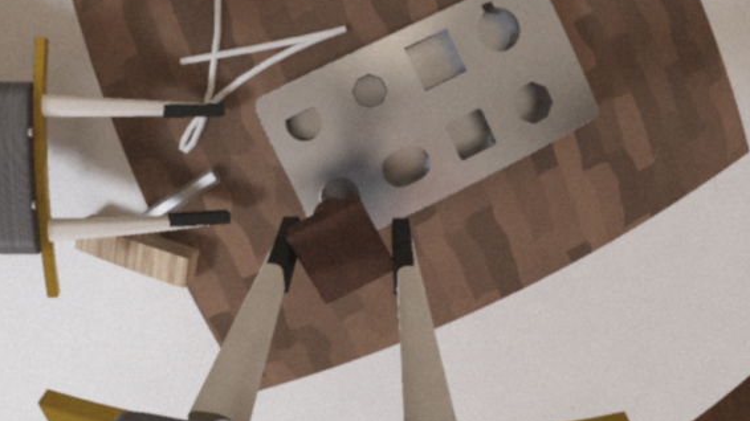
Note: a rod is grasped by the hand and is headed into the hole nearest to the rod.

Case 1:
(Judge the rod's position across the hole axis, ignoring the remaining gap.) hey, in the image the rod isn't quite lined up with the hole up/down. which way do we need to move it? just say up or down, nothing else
up
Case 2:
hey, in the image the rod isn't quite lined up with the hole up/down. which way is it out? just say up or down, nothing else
down
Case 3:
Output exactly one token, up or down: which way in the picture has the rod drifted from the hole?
down
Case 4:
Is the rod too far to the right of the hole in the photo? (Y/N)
N
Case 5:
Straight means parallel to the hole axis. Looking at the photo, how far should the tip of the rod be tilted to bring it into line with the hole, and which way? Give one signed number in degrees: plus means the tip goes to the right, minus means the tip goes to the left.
7°
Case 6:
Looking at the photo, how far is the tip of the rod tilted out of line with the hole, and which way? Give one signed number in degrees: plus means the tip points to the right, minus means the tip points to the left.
-7°
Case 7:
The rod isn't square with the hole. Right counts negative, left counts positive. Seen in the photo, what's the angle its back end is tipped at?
-7°
